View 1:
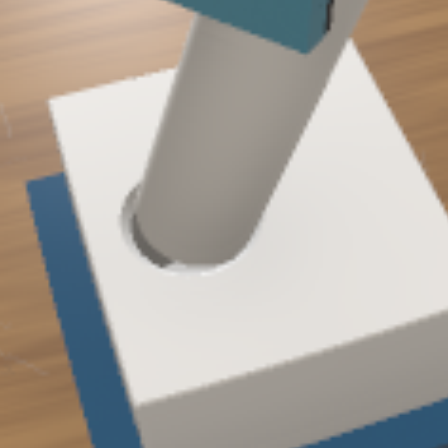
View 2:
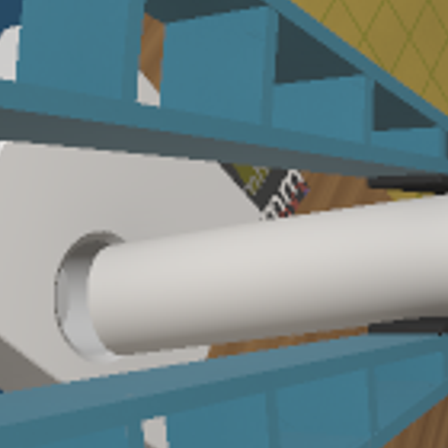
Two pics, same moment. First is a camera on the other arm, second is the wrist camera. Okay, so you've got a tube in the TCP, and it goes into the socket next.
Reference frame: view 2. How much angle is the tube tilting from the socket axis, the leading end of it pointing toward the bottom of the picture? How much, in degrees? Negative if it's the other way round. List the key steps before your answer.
Leading end at (117, 300)
50 mm back along its center line: (334, 270)
If it were straight, that would be at (295, 301)
The difference has a component of 32.6 px toward the top of the picture
At about 5.86 px/mm, that's 32.6 / 5.86 = 5.6 mm
Its rear end leans asin(5.6 / 50) = 6° that way, so its leading end points toward the bottom of the picture
Final answer: +6

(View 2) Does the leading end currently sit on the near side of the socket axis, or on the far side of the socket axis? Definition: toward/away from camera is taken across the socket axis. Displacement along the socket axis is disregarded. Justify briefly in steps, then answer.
View 2: leading end at (117, 300), socket at (102, 297)
View 1: leading end at (195, 212), socket at (191, 216)
Let g be the gap along the axis, d the offset away from view 2's camera, and s the offset downward in view 2
s ≈ 0.6 mm
In view 2 it looks 3.4 mm out along the axis: 0.61 g + 0.79 d = 3.4
In view 1 it looks 0.6 mm out along the axis: 0.6 g - 0.6 d - 0.53 s = 0.6
Solving: g = 3.3 mm, d = 1.8 mm
Final answer: Far side

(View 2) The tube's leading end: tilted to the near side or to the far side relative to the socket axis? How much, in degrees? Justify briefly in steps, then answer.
Leading end at (117, 300)
50 mm back along its center line: (334, 270)
If it were straight, that would be at (295, 301)
The difference has a component of 47.8 px to the far side
At about 3.54 px/mm, that's 47.8 / 3.54 = 13.5 mm
Its rear end leans asin(13.5 / 50) = 16° that way, so its leading end points to the near side
Final answer: Near side, 16°

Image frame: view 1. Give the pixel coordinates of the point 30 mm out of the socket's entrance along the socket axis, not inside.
(177, 100)

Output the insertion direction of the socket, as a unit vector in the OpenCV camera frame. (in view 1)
[0.01, 0.75, 0.66]

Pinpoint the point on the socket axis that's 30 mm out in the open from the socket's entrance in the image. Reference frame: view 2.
(198, 297)

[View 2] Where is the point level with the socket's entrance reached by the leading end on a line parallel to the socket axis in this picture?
(108, 300)

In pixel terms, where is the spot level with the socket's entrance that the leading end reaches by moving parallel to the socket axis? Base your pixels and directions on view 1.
(196, 223)
